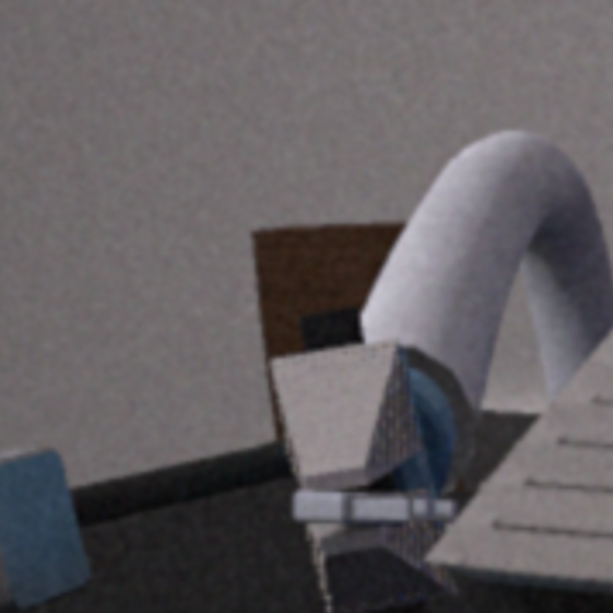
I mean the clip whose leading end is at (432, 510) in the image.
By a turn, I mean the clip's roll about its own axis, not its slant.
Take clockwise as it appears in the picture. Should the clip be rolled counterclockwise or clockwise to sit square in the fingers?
counterclockwise
